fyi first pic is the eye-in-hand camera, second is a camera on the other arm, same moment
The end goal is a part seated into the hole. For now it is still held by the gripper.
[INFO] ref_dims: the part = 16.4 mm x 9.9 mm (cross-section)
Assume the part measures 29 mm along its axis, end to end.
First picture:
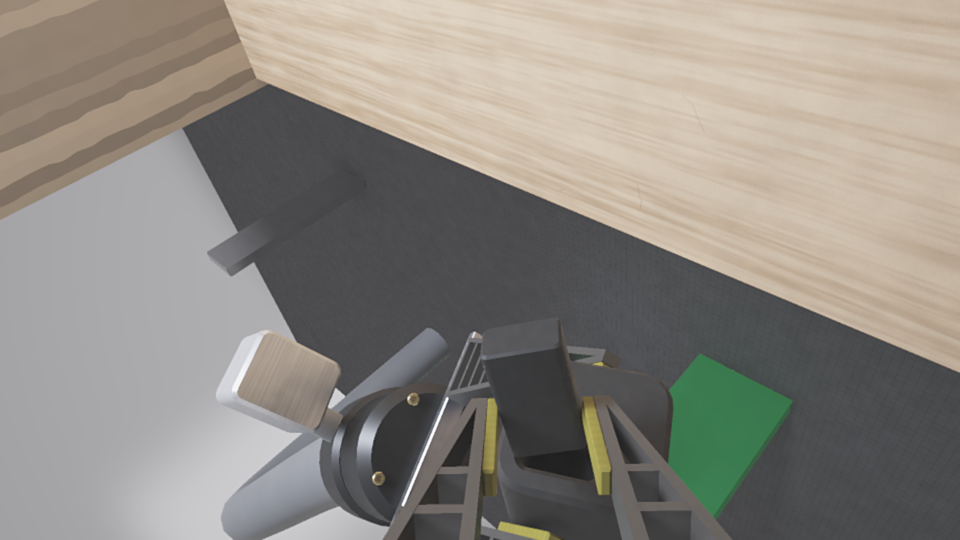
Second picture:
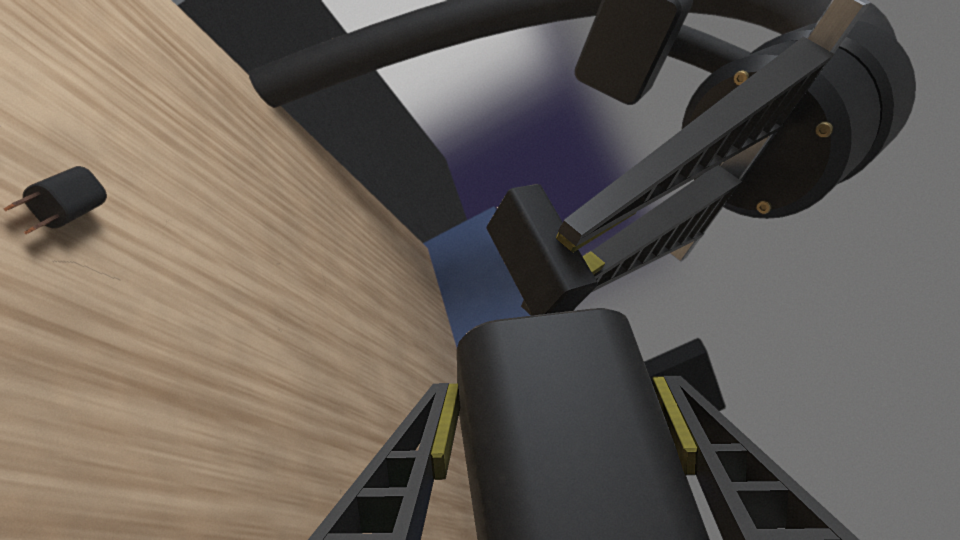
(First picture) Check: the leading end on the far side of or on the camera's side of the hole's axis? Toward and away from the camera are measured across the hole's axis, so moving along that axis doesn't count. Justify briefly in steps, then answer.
The first picture: leading end at (549, 437), hole at (561, 448)
The second picture: leading end at (567, 305), hole at (567, 346)
Let g be the gap along the axis, d the offset away from the first picture's camera, and s the offset to the right in the first picture
s ≈ -2.4 mm
In the first picture it looks 2.3 mm out along the axis: 0.4 g + 0.92 d + 0.02 s = 2.3
In the second picture it looks 8.7 mm out along the axis: 0.87 g + 0.26 d - 0.41 s = 8.7
Solving: g = 9.3 mm, d = -1.5 mm
Final answer: camera's side
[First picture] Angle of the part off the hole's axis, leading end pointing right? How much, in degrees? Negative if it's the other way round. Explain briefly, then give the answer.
Leading end at (549, 437)
20 mm back along its center line: (529, 368)
If it were straight, that would be at (544, 393)
The difference has a component of 13.2 px left
At about 4.99 px/mm, that's 13.2 / 4.99 = 2.6 mm
Its back end leans asin(2.6 / 20) = 7° that way, so its leading end points right
Final answer: 7
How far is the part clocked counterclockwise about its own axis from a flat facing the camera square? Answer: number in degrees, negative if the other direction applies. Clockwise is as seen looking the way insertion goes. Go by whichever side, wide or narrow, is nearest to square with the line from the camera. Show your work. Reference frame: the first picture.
Across its leading end, its midline runs from (515, 442) to (583, 433)
Square to the camera, that would run from (516, 447) to (582, 428)
So it's rolled about 10° clockwise
Final answer: -10
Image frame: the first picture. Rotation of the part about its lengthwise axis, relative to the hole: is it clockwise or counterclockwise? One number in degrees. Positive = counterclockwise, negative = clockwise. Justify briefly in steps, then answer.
Across its leading end, its midline runs from (515, 442) to (583, 433)
Matched to the hole, that would run from (517, 435) to (583, 440)
So it's rolled about 16° counterclockwise
Final answer: 16
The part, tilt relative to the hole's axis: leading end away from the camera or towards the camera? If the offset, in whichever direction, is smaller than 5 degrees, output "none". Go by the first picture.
towards
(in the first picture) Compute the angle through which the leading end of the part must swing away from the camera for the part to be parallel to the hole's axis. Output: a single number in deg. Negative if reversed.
20
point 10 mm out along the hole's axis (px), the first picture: (559, 429)
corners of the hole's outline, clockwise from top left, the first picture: (529, 418), (603, 433), (595, 480), (517, 463)
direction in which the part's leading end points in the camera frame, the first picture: [0.26, 0.84, 0.47]
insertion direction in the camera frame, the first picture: [0.13, 0.65, 0.75]
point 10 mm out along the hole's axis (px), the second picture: (556, 309)
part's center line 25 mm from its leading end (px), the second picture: (518, 217)
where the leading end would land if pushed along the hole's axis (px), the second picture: (578, 340)
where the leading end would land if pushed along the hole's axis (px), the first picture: (551, 455)
